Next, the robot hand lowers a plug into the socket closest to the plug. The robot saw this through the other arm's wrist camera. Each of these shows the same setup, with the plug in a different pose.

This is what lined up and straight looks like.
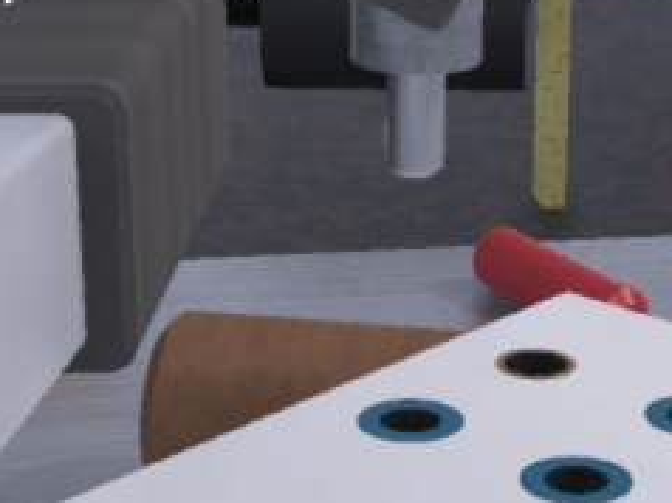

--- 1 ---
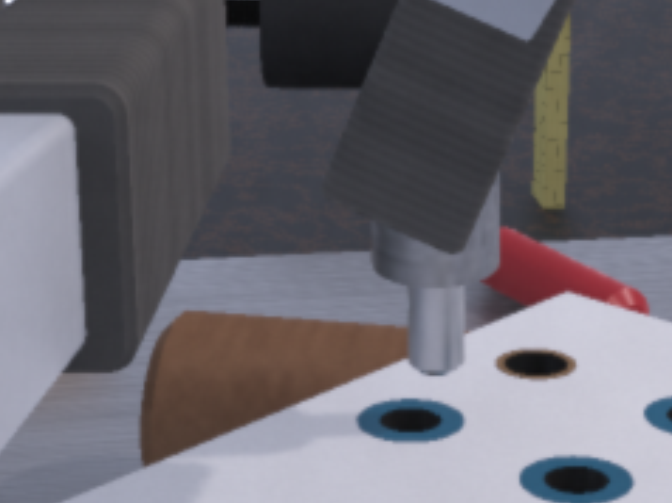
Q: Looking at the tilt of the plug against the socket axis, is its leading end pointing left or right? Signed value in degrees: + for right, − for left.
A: 1
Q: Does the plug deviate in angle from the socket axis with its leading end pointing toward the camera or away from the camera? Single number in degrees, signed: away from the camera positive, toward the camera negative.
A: 5
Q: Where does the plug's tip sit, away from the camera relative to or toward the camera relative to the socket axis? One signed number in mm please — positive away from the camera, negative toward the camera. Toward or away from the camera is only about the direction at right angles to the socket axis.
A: -0.5
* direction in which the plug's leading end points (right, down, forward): [-0.01, 0.95, 0.30]

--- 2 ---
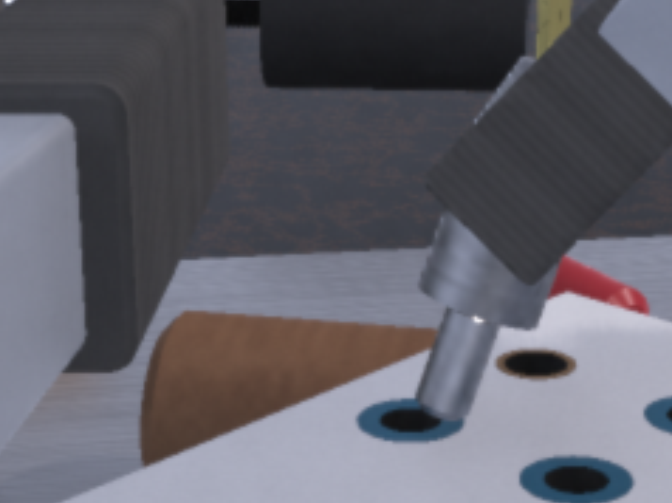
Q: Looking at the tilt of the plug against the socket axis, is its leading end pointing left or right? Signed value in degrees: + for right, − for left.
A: -18
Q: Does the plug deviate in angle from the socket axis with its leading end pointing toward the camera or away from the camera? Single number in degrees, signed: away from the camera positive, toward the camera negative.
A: -8
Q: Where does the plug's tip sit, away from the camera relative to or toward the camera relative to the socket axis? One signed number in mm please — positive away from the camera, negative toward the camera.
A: -3.7
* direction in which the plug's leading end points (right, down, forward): [-0.33, 0.94, 0.07]
